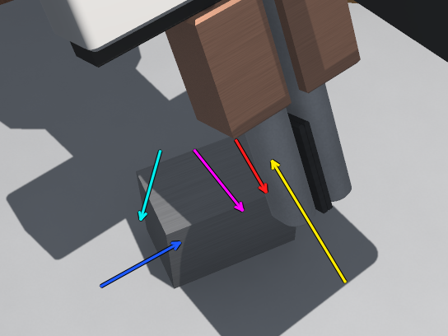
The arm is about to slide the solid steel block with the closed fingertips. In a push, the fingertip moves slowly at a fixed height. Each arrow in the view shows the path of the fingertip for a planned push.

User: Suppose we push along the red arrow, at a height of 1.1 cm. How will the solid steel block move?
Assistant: It slides, and turns clockwise by about 30° (seen from above).
